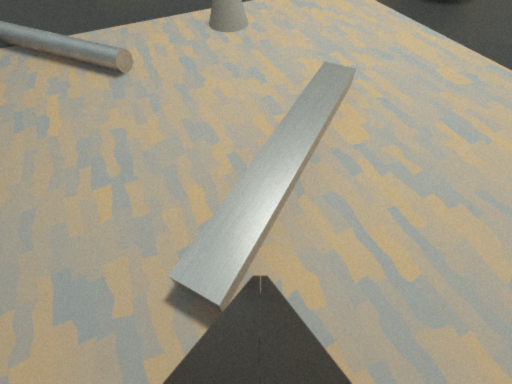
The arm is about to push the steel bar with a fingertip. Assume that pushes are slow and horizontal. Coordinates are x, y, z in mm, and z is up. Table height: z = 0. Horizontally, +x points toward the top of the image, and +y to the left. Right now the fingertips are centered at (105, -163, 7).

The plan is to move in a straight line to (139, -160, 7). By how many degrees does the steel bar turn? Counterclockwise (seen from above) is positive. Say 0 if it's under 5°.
-7
